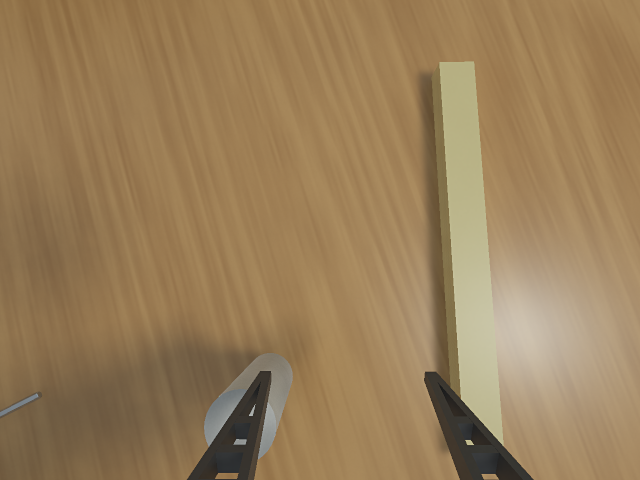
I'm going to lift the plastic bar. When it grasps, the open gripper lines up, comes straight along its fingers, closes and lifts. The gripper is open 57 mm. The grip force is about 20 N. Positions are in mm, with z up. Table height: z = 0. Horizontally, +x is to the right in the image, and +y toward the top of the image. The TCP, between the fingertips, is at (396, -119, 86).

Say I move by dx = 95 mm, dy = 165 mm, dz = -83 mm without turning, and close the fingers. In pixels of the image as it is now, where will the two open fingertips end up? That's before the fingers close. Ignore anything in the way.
(439, 81) and (528, 81)

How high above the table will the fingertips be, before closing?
3 mm

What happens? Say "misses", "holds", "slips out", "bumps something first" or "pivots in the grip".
bumps something first

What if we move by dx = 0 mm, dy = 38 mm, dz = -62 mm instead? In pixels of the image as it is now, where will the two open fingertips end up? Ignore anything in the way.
(287, 278) and (391, 278)

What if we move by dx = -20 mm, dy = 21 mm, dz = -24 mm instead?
(233, 313) and (361, 313)

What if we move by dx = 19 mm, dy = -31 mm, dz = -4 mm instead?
(322, 459) and (475, 459)

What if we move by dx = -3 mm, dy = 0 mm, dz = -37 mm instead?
(275, 358) and (397, 358)
